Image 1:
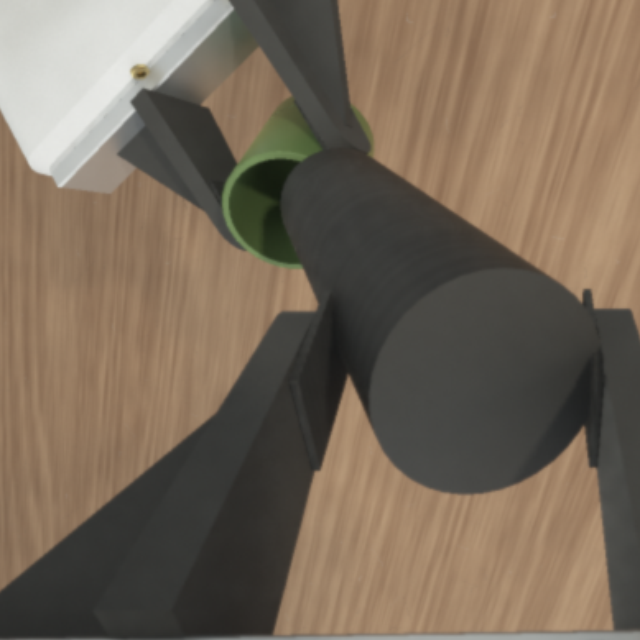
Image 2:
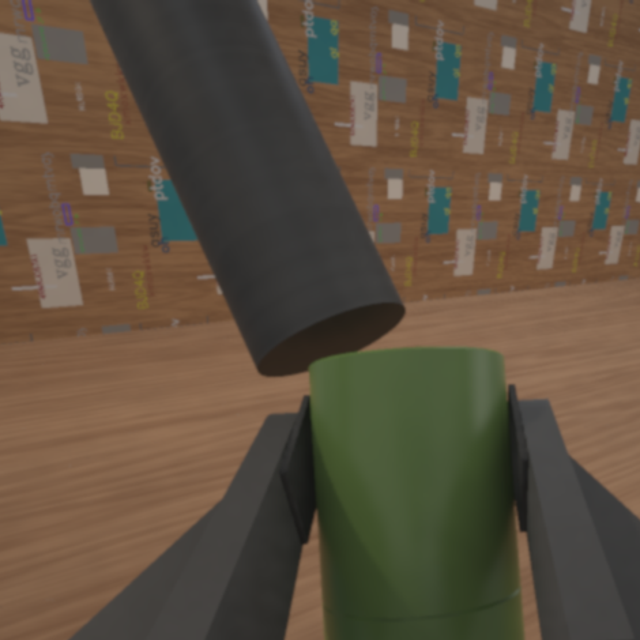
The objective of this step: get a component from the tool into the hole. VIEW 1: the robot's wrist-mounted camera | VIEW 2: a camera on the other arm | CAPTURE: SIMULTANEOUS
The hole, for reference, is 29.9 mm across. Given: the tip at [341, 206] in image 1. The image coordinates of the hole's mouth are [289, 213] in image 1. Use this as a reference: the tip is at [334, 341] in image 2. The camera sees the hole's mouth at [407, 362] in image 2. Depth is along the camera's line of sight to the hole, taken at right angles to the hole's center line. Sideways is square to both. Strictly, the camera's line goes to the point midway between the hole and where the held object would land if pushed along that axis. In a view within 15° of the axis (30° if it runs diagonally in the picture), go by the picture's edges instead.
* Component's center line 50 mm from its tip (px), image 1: [384, 258]
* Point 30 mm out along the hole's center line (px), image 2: [396, 191]
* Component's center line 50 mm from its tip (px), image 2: [224, 107]
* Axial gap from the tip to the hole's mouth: 5.5 mm
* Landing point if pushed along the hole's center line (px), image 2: [336, 371]
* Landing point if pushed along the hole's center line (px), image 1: [344, 197]

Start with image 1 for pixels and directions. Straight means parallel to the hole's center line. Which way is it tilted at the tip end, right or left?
left

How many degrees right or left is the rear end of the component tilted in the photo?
11° right.

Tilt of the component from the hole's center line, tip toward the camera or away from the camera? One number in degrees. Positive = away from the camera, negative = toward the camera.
19

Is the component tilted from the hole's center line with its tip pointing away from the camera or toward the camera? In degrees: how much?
Away, 19°

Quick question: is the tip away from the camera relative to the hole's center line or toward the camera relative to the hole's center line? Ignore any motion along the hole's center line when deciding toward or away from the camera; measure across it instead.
Toward

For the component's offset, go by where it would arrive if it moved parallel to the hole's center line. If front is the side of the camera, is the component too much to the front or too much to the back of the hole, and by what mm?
Too much to the front, 10.1 mm.

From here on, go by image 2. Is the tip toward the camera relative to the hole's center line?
No

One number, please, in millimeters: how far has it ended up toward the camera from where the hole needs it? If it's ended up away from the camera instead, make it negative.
-7.9 mm
